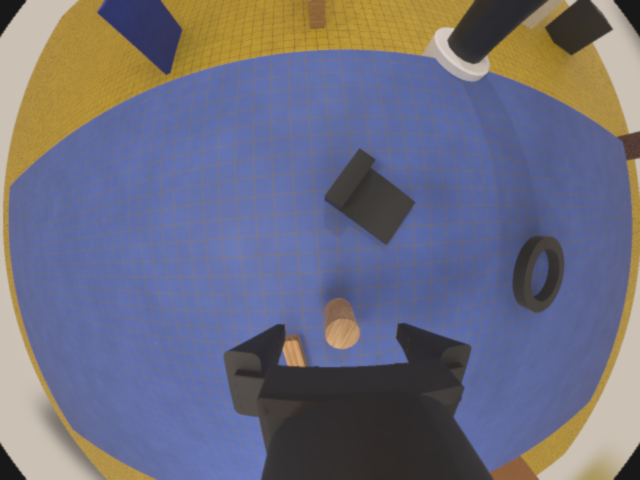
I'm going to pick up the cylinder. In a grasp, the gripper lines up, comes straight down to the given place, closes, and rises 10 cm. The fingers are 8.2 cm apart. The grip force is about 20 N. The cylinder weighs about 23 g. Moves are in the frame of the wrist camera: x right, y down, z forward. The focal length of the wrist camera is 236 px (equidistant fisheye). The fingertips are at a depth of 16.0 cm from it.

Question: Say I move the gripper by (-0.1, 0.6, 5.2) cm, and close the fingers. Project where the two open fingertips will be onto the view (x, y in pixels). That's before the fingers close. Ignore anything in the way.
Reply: (291, 316) and (378, 316)

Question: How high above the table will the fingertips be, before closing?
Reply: 3.2 cm

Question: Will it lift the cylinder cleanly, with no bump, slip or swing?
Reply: Yes
